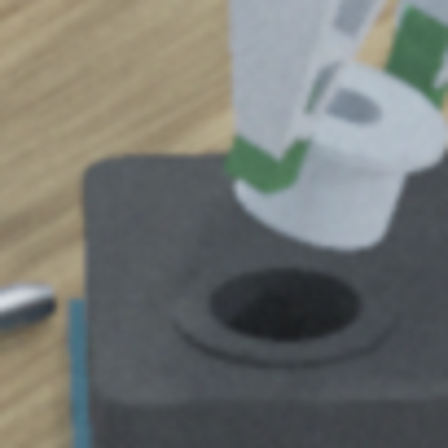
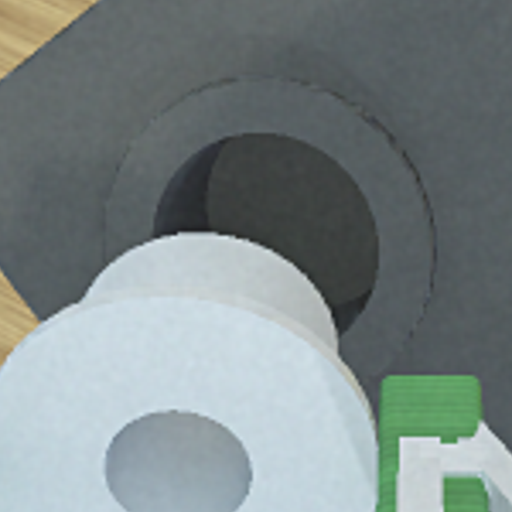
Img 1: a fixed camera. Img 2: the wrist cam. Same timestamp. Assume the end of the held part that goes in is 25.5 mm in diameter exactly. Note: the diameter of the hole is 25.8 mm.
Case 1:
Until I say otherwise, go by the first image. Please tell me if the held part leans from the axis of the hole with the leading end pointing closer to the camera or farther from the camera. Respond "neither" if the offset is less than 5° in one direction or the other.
neither
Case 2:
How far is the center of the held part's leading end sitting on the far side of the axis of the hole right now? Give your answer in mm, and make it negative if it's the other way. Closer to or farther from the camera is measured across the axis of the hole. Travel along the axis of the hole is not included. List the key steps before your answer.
The first image: leading end at (310,205), hole at (285,304)
The second image: leading end at (206,349), hole at (264,247)
Let g be the gap along the axis, d the offset away from the first image's camera, and s the offset to the right in the first image
s ≈ 4.0 mm
In the first image it looks 16.1 mm out along the axis: 0.88 g + 0.48 d = 16.1
In the second image it looks 10.7 mm out along the axis: 0.36 g - 0.92 d + 0.18 s = 10.7
Solving: g = 20.0 mm, d = -3.0 mm
Final answer: -3.0
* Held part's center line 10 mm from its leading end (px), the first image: (329,153)
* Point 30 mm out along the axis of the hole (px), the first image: (286,142)
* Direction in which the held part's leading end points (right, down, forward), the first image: [-0.26, 0.82, 0.51]
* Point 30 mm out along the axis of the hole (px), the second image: (177,330)
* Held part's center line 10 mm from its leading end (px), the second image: (192,409)
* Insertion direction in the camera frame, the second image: [0.16, -0.17, 0.97]
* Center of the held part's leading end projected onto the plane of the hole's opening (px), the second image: (261,292)
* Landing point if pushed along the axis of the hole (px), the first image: (309,313)
